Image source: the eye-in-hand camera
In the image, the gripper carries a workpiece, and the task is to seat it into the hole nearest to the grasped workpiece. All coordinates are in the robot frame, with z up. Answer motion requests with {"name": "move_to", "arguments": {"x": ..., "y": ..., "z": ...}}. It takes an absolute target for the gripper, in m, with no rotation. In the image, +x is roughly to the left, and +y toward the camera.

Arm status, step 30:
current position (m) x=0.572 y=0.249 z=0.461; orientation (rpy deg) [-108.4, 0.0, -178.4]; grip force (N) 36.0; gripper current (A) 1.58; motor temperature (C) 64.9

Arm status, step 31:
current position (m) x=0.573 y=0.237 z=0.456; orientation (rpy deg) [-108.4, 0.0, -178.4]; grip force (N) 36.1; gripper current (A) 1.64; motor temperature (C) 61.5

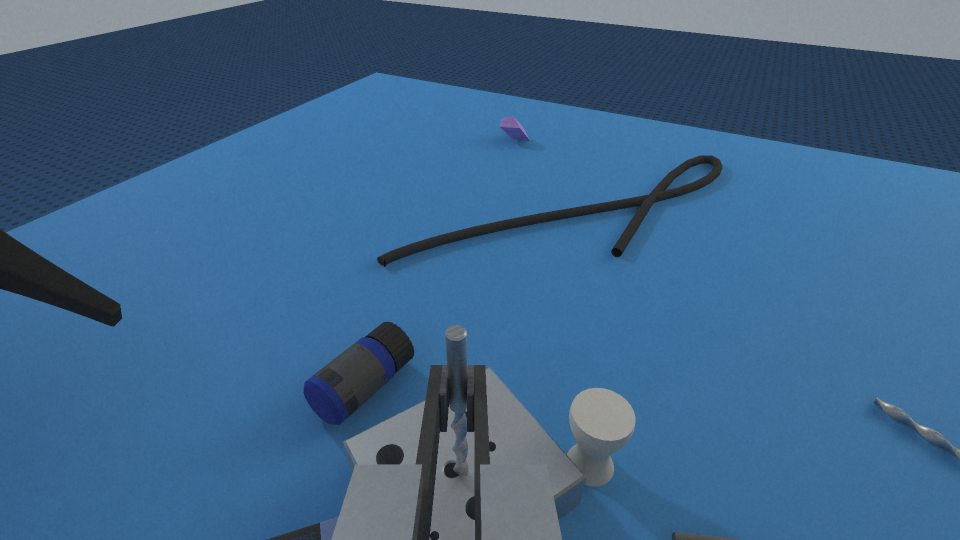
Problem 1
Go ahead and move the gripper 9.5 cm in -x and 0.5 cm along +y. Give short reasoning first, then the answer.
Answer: Now at x=0.573 y=0.237 z=0.456
Move by x=-0.095 y=0.005 z=0.000
x: 0.573 - 0.095 = 0.478
y: 0.237 + 0.005 = 0.242
z: 0.456 + 0.000 = 0.456
So: {"name": "move_to", "arguments": {"x": 0.478, "y": 0.242, "z": 0.456}}
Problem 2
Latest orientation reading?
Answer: [-108.4, 0.0, -178.4]
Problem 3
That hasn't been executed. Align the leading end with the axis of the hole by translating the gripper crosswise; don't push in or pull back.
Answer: {"name": "move_to", "arguments": {"x": 0.576, "y": 0.236, "z": 0.456}}
